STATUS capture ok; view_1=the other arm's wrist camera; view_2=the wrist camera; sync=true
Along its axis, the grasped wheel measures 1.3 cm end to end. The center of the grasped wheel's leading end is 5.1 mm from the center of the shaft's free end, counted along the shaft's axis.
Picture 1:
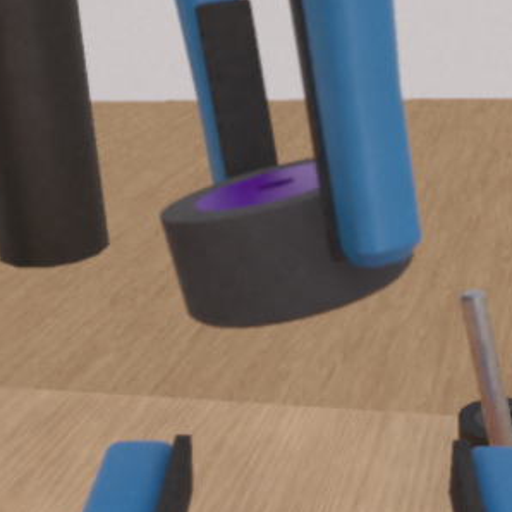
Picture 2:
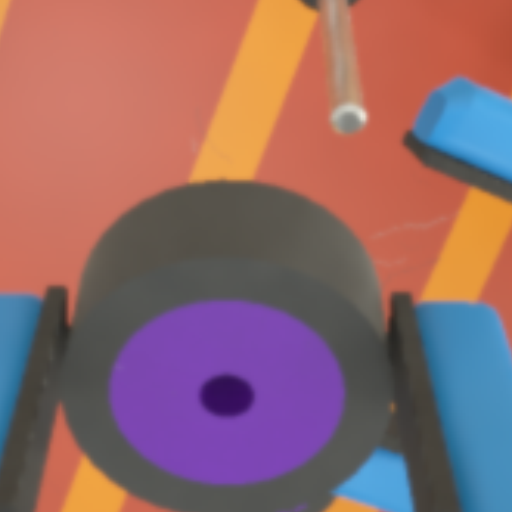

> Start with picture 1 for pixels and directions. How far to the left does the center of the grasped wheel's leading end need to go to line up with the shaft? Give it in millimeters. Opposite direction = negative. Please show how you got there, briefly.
Leading end at (301, 285), shaft at (471, 292)
Gap along the axis ≈ 5.1 mm
Pushed straight on, it lands at (311, 323)
Its miss has a component of 162.4 px to the left
Scale that way ≈ 8.07 px/mm
Offset = 162.4 / 8.07 = 20.1 mm
Final answer: -20.1
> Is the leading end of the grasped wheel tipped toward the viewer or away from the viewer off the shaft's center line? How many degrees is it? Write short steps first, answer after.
If it were straight, the grasped wheel would be seen about 74° from end-on
It's seen about 74° from end-on
Its tail end leans 74 - 74 = 0°
Final answer: 0°
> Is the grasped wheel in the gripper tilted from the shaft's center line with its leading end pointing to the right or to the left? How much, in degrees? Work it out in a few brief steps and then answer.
Leading end at (301, 285)
10 mm back along its center line: (281, 208)
If it were straight, that would be at (281, 208)
The difference has a component of 0.0 px to the left
At about 8.2 px/mm, that's 0.0 / 8.2 = 0.0 mm
Its tail end leans asin(0.0 / 10) = 0° that way
Final answer: 0°
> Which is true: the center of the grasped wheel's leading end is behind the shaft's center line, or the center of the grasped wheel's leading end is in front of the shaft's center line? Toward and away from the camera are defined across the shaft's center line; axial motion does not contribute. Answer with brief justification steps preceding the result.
Picture 1: leading end at (301, 285), shaft at (471, 292)
Picture 2: leading end at (229, 304), shaft at (348, 122)
Let g be the gap along the axis, d the offset away from picture 1's camera, and s the offset to the right in picture 1
s ≈ -20.1 mm
In picture 1 it looks 5.1 mm out along the axis: 0.95 g + 0.31 d + 0.03 s = 5.1
In picture 2 it looks -13.4 mm across the axis (right is positive): -0.82 d + 0.57 s = -13.4
Solving: g = 5.2 mm, d = 2.4 mm
Final answer: behind
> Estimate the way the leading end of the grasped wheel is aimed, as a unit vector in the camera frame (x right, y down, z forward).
[0.23, 0.93, 0.27]
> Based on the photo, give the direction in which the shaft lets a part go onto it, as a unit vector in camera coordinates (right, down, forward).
[0.23, 0.93, 0.27]
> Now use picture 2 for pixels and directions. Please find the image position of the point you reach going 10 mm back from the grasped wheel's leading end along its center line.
(227, 373)
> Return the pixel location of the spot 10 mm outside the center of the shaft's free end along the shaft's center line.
(355, 178)
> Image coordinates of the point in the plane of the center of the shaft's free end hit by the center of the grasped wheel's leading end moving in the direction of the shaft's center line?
(230, 273)
